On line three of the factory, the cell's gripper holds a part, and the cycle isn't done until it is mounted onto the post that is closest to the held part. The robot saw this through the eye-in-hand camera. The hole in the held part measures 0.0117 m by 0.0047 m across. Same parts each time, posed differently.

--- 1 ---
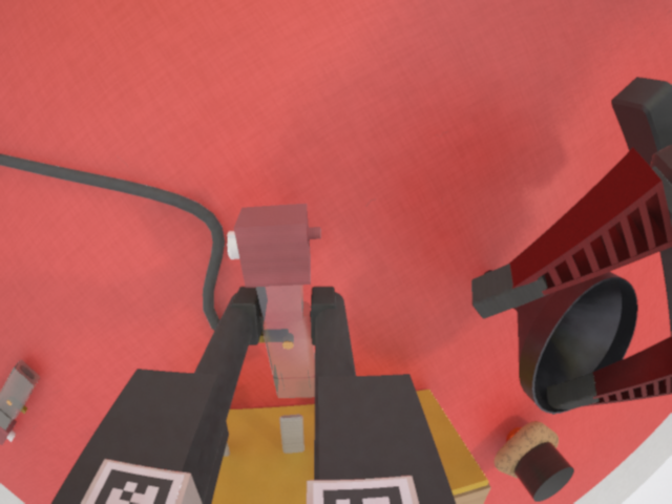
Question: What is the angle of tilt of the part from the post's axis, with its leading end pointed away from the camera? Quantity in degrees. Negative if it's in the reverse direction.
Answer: +15

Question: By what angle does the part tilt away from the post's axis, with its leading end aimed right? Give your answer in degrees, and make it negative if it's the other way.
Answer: +4

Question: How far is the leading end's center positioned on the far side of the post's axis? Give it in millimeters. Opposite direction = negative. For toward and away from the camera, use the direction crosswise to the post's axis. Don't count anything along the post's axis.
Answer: +1.1

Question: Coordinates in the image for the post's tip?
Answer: [291, 416]

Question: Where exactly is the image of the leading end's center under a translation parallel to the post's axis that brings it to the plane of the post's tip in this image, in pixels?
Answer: [298, 414]

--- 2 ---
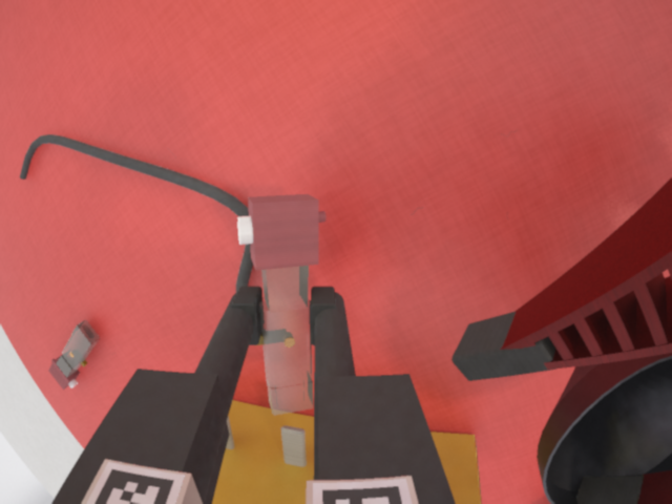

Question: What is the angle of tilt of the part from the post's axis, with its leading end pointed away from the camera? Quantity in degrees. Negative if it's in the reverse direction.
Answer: 0

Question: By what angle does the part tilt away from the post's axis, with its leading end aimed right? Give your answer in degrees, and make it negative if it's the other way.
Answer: 0

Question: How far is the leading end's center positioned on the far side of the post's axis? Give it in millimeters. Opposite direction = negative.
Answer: -0.1

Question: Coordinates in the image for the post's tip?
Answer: [292, 428]

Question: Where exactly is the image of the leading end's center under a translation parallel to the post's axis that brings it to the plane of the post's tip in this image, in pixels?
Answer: [292, 428]

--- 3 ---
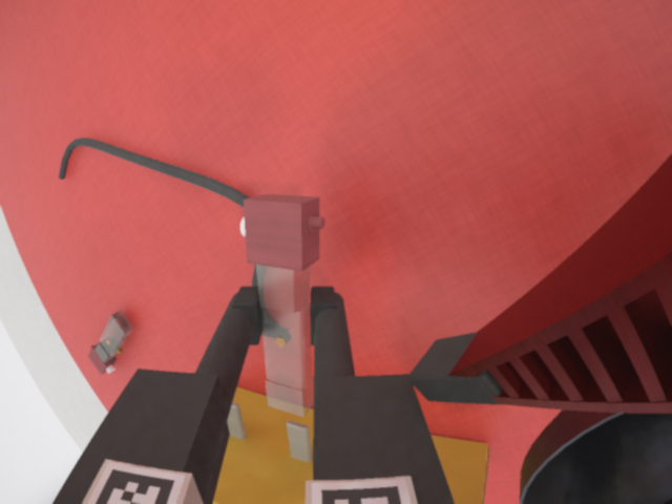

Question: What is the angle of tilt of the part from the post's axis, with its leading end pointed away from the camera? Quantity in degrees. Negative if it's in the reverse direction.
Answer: -1

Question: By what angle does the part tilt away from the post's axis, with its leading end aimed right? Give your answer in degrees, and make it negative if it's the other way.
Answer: -2

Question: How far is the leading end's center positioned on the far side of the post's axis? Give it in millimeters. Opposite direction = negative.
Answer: -3.2

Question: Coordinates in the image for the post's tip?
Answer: [297, 424]

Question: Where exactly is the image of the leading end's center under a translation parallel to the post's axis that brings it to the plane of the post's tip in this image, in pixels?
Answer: [294, 429]

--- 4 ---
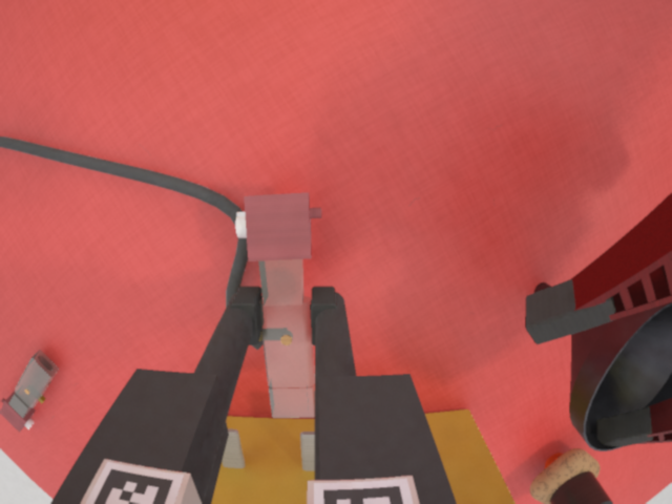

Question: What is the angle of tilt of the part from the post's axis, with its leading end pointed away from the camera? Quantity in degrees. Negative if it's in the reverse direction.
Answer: -8

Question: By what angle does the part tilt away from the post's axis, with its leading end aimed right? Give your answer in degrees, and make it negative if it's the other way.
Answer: +2

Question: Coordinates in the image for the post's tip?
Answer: [312, 433]

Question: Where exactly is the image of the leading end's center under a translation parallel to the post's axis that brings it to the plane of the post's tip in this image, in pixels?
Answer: [295, 433]
